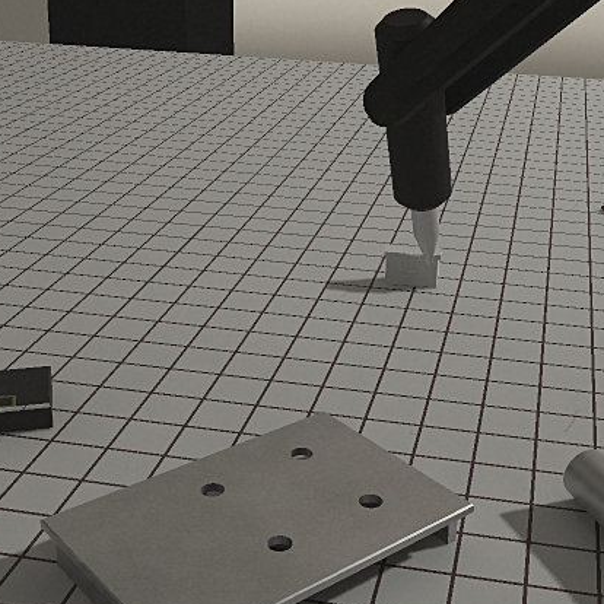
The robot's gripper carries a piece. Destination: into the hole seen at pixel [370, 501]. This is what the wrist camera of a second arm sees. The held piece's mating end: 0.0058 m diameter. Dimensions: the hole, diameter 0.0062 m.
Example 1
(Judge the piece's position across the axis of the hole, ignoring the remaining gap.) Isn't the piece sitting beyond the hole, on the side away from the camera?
No

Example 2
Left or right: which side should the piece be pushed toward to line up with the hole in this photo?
left

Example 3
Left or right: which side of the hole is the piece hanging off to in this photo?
right

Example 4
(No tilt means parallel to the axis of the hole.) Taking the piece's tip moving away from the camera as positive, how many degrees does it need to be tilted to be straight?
-15°

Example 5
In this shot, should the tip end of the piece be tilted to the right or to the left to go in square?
It should be tilted to the left.

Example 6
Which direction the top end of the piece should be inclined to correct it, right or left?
It should be inclined to the right.
